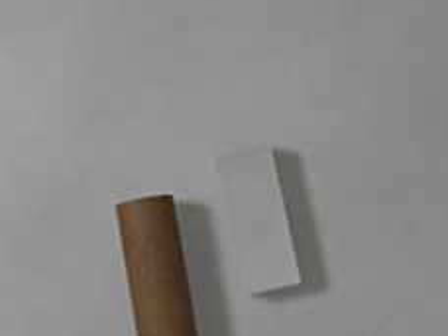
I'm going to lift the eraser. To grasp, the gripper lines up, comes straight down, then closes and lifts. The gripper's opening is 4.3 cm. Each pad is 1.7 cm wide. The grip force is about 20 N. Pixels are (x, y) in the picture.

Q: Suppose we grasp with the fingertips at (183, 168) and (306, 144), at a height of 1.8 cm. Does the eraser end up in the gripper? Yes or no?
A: No
